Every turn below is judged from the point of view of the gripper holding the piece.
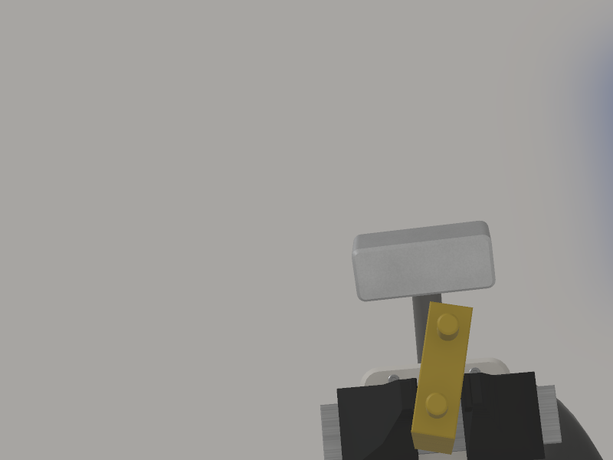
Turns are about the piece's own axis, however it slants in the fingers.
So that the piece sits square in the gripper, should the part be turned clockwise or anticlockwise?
Clockwise
